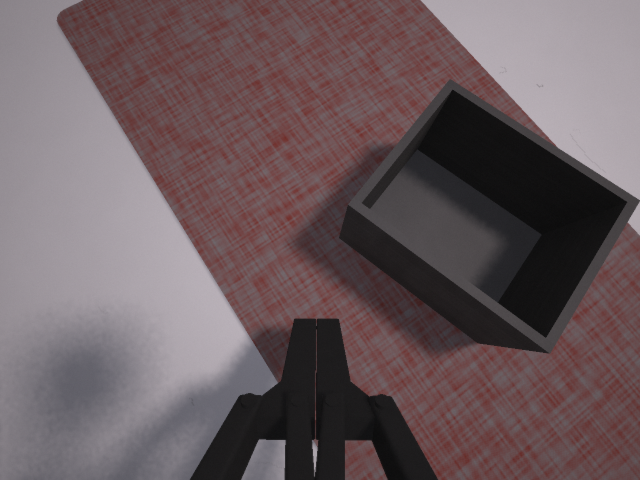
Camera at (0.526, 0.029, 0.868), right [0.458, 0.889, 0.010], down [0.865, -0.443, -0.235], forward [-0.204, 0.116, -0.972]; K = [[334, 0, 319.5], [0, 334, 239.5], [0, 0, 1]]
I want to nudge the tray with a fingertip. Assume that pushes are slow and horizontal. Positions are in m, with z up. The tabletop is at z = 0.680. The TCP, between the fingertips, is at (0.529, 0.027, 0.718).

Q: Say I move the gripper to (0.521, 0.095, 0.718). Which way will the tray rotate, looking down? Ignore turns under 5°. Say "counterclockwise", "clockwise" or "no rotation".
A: no rotation

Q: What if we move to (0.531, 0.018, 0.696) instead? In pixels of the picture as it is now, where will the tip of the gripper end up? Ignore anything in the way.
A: (301, 339)

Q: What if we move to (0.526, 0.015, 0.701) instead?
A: (289, 333)
